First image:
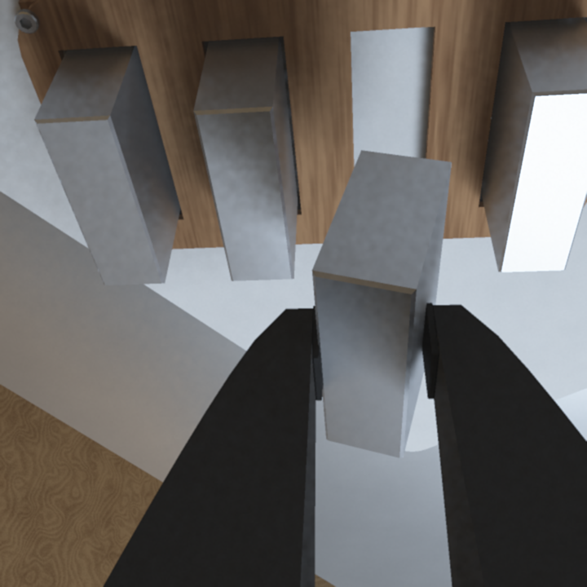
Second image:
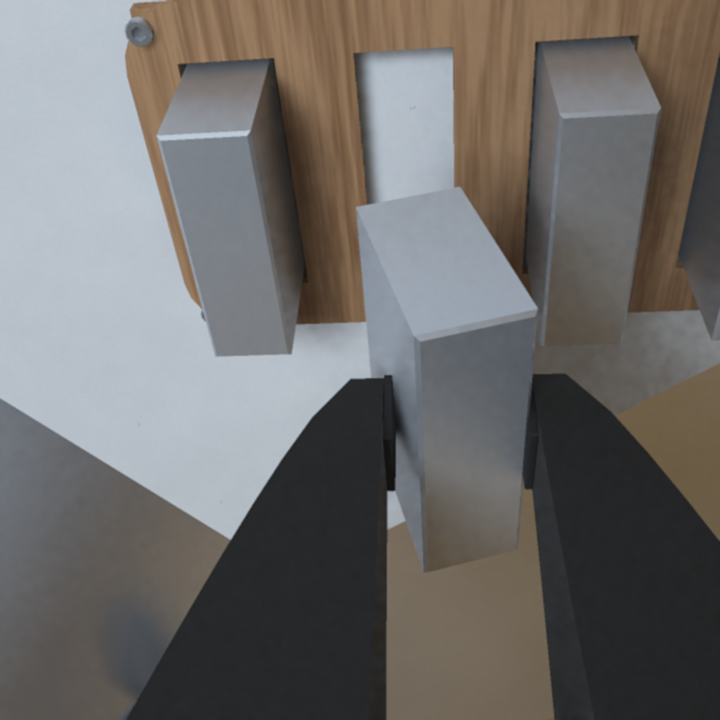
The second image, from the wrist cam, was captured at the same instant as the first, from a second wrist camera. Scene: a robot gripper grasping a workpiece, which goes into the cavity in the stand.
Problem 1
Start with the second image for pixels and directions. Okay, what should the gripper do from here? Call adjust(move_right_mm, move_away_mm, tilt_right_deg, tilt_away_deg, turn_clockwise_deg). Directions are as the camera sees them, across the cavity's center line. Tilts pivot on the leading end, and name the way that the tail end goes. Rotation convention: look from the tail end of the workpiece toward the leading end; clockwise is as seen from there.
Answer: adjust(-0.7, -1.9, -16, 1, 0)
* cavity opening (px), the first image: (390, 130)
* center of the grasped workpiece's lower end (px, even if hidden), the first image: (401, 254)
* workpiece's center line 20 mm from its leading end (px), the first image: (381, 319)
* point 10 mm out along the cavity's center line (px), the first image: (392, 152)
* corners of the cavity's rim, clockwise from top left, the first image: (350, 31), (435, 26), (423, 209), (355, 212)
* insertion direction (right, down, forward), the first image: [0.03, -0.75, 0.66]
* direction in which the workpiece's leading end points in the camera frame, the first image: [0.31, -0.73, 0.61]
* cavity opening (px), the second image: (409, 175)
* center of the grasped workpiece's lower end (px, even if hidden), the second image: (412, 324)
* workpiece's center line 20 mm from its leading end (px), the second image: (444, 394)
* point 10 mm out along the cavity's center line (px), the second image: (409, 199)
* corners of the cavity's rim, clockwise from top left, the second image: (353, 53), (453, 46), (455, 276), (373, 280)
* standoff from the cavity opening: 51.3 mm
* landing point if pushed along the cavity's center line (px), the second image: (412, 182)
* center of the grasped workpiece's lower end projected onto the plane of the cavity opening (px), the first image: (388, 124)
